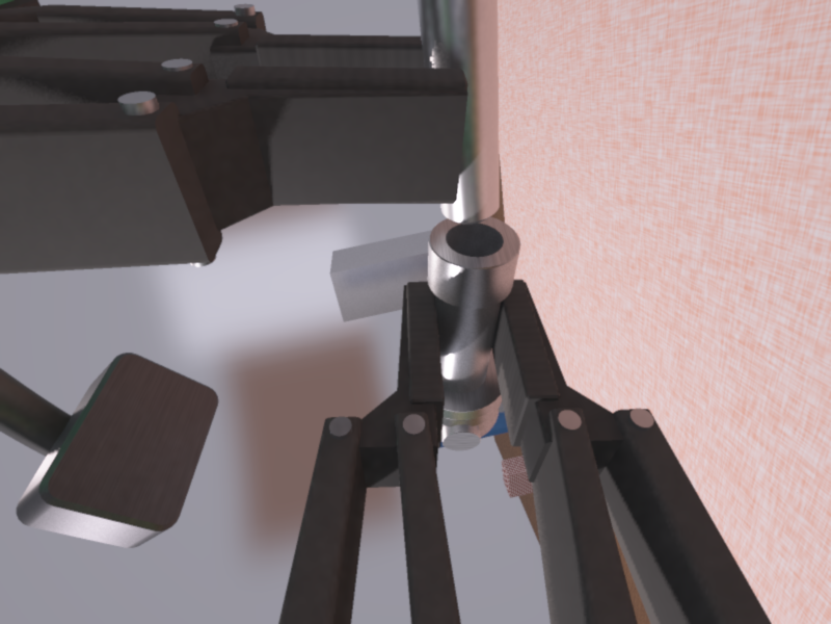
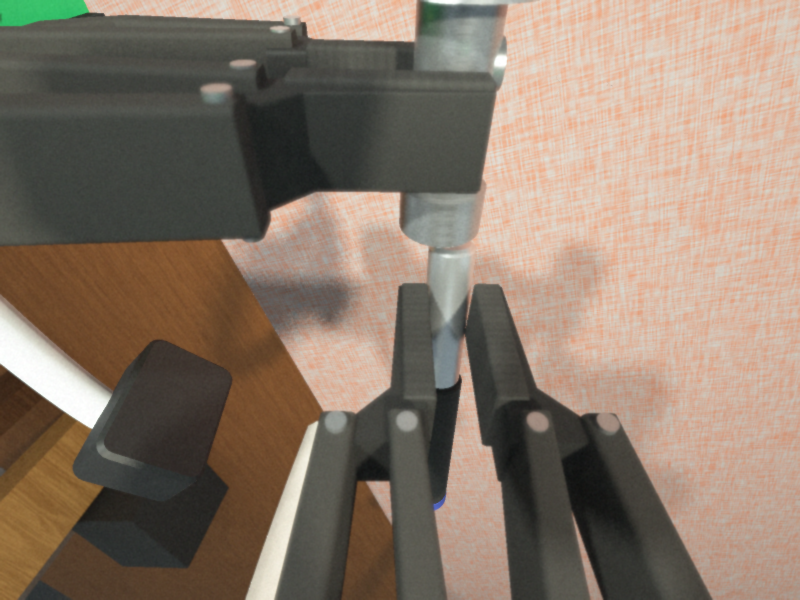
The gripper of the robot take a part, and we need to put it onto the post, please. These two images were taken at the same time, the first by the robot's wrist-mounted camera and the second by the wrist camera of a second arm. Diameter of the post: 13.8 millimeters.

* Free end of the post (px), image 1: (470, 211)
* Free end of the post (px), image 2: (452, 241)
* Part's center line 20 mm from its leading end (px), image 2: (446, 155)
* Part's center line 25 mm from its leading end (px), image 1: (466, 311)
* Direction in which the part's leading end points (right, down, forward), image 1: [-0.01, -0.70, -0.71]
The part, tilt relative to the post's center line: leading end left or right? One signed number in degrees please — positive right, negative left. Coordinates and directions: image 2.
-1
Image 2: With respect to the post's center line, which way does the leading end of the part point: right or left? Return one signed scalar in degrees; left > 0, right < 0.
1
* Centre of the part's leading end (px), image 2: (438, 224)
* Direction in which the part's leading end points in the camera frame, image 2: [-0.02, 0.74, 0.68]
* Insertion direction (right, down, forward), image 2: [-0.01, 0.82, 0.57]
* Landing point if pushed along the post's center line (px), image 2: (437, 241)
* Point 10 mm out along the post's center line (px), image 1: (472, 244)
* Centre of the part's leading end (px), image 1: (474, 239)
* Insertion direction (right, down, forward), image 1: [-0.15, -0.69, -0.71]
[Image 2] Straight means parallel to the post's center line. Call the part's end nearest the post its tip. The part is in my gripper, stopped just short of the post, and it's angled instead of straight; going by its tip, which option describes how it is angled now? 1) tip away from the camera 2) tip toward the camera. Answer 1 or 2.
1
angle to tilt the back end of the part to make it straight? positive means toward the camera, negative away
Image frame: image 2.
-8°
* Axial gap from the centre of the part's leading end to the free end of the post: 5 mm
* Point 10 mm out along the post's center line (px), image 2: (456, 208)
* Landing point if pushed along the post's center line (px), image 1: (473, 221)
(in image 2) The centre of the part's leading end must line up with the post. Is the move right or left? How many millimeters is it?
4 mm right
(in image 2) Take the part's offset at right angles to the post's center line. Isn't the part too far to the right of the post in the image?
No
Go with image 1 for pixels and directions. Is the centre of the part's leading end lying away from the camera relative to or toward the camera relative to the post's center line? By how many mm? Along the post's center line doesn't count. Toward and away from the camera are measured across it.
4 mm toward
